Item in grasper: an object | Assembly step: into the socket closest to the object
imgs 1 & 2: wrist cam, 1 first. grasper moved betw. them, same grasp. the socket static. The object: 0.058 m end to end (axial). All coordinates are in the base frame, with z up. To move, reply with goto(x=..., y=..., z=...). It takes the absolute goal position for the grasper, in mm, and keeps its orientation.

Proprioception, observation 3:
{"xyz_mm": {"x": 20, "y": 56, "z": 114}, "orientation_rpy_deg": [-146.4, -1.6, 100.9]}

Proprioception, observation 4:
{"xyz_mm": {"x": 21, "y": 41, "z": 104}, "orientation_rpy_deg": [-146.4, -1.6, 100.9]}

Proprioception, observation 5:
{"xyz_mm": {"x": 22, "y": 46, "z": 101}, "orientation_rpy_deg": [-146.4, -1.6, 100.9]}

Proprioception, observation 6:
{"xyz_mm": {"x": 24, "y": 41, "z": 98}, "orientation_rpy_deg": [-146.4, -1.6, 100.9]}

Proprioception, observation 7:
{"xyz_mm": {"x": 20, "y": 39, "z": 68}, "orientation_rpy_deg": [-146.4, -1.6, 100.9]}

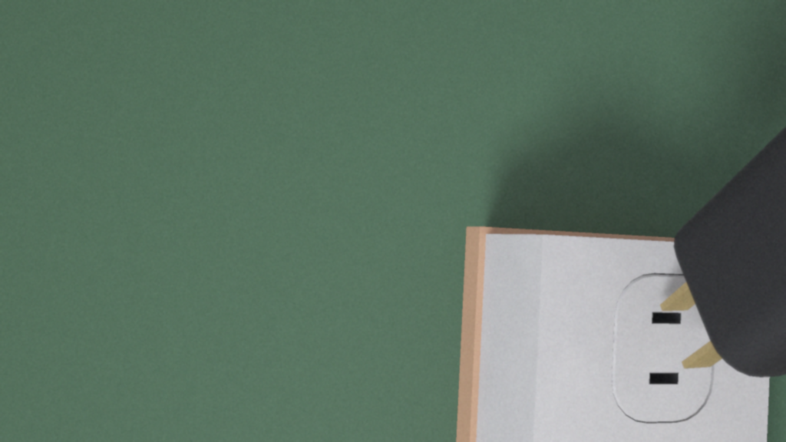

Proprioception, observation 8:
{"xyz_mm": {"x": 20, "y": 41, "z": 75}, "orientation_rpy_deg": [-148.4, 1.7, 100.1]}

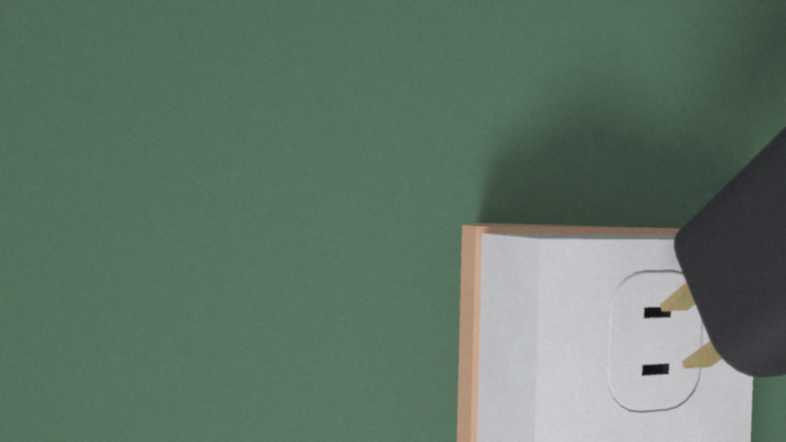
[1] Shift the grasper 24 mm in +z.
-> goto(x=20, y=41, z=99)
